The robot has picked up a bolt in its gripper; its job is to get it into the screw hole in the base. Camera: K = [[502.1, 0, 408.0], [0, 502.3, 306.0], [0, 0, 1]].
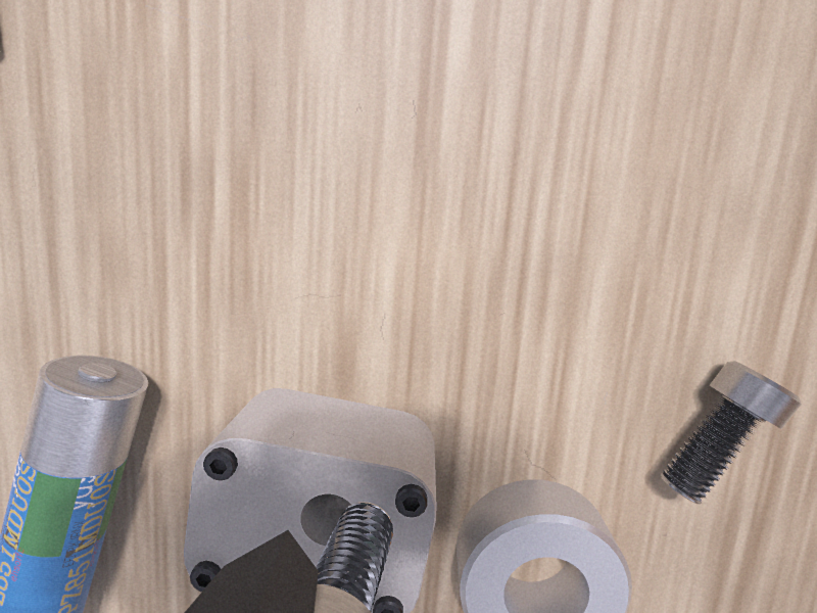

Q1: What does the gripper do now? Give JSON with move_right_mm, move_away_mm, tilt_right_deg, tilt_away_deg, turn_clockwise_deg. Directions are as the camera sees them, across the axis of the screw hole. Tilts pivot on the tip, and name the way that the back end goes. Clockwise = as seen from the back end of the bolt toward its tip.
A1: {"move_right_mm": -6.9, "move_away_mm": 6.8, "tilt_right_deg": 6, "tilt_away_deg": -2, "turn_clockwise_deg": 0}

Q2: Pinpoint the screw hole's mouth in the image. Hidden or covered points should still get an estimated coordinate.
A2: [329, 520]

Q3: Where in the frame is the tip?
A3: [366, 526]

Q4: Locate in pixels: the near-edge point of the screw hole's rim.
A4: [335, 495]

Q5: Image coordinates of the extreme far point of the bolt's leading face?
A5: [360, 549]

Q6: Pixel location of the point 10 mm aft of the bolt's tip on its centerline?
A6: [351, 565]

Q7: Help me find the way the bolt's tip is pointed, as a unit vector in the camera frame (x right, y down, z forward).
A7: [0.15, -0.19, 0.97]

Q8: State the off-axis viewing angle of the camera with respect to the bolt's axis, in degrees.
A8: 37 degrees

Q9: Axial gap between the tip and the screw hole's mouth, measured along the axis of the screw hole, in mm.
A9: 8.6 mm

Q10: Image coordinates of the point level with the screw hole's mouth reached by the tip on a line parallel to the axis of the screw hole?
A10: [371, 498]
